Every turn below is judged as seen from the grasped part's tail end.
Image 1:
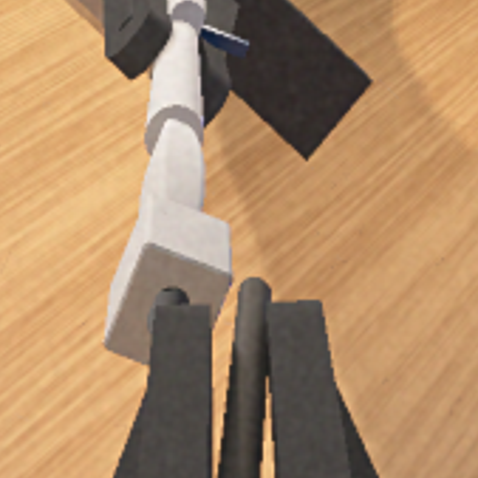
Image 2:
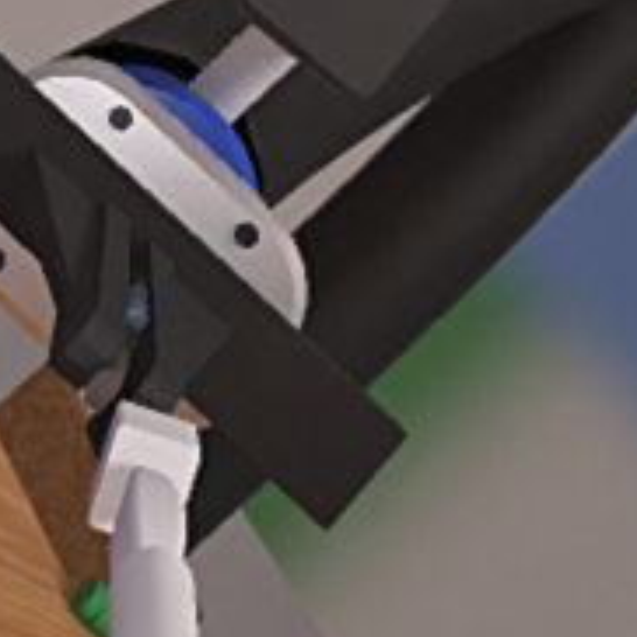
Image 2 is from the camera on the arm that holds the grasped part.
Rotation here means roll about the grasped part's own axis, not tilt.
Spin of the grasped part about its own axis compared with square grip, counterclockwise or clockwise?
Clockwise
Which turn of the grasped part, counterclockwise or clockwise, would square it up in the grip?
Counterclockwise
